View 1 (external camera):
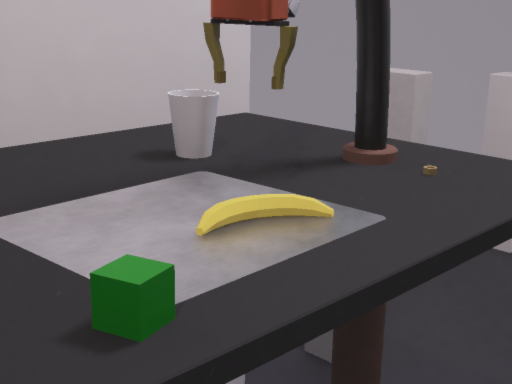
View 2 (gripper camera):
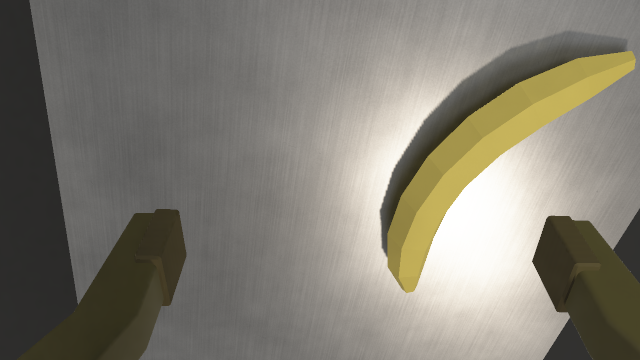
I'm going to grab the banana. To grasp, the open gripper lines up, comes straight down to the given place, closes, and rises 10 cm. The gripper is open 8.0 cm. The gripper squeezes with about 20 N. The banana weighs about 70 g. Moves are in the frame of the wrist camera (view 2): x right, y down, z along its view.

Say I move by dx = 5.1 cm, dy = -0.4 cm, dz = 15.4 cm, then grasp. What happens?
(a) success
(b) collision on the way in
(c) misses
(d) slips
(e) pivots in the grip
d
